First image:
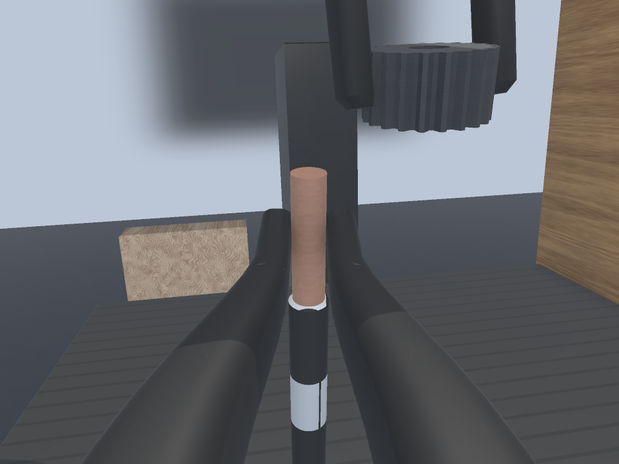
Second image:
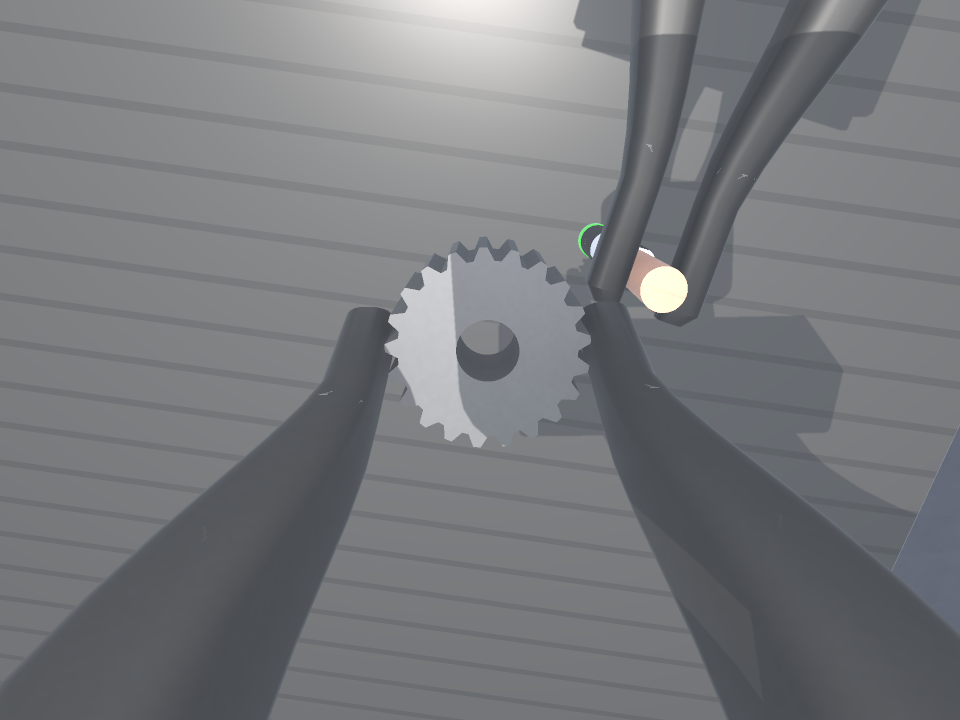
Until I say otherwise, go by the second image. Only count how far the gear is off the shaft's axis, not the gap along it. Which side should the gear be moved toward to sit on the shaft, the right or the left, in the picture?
right
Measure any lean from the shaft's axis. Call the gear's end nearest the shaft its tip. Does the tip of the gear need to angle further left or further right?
Further right
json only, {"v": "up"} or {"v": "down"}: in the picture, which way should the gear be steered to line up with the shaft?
{"v": "up"}
